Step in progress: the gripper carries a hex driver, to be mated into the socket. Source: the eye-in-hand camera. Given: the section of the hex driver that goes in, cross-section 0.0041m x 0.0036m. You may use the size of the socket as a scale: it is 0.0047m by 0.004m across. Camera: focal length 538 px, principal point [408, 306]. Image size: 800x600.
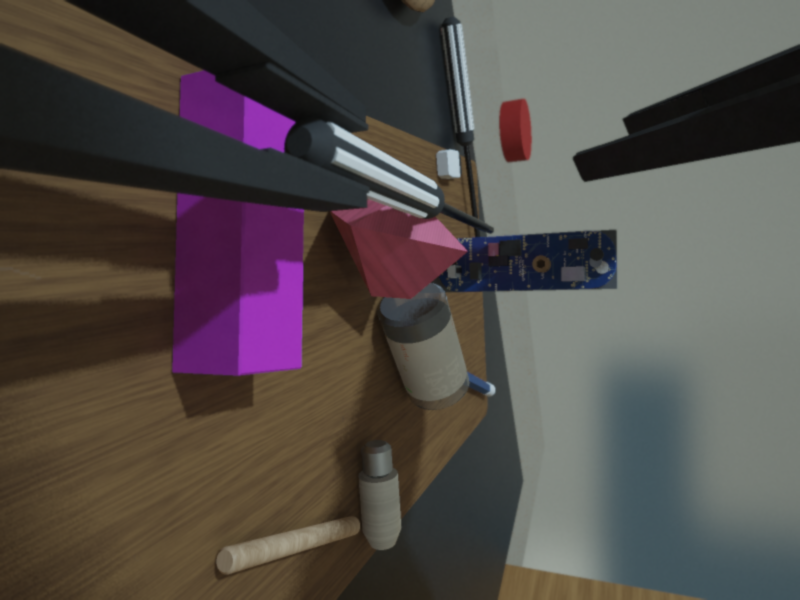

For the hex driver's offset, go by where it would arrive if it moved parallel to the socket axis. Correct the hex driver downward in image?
Yes

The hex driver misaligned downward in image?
No

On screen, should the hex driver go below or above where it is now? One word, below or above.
below

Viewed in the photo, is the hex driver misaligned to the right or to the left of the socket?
Left

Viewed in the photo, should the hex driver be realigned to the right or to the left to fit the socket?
Right
